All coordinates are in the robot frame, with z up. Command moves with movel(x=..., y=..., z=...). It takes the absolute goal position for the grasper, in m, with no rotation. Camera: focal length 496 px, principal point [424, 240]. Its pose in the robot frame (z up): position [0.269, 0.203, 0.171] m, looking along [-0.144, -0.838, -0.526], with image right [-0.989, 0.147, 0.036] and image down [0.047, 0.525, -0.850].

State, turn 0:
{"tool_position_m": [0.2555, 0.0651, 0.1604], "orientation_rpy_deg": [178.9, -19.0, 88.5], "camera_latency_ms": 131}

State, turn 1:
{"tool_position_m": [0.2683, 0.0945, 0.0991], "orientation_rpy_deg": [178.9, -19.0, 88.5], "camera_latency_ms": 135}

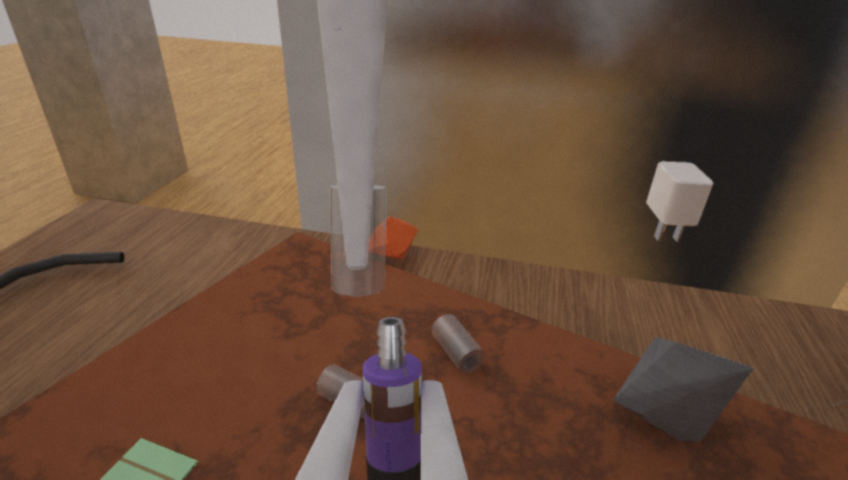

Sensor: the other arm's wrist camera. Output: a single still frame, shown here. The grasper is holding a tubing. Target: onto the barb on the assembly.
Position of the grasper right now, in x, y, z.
[0.2683, 0.0945, 0.0991]

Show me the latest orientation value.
[178.9, -19.0, 88.5]

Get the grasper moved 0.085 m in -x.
movel(x=0.1833, y=0.0945, z=0.0991)

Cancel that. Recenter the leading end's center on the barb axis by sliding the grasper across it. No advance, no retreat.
movel(x=0.2601, y=0.0952, z=0.0993)
